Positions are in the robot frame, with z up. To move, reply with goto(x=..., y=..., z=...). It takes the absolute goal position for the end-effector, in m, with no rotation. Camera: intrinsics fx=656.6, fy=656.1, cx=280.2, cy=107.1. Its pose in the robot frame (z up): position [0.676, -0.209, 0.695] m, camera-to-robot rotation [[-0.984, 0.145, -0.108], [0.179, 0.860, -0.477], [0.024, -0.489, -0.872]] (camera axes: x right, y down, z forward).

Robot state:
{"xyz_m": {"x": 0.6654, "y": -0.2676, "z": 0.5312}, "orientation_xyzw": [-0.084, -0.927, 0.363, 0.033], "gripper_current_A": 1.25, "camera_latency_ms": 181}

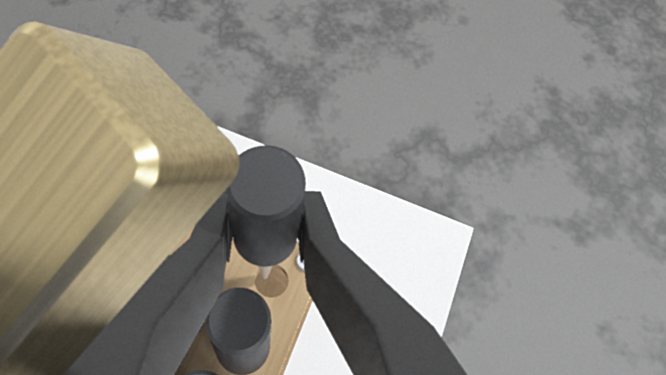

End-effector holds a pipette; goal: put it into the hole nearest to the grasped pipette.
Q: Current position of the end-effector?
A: {"x": 0.6654, "y": -0.2676, "z": 0.5312}
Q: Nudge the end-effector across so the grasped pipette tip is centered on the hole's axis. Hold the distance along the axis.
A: goto(x=0.6635, y=-0.2661, z=0.5312)
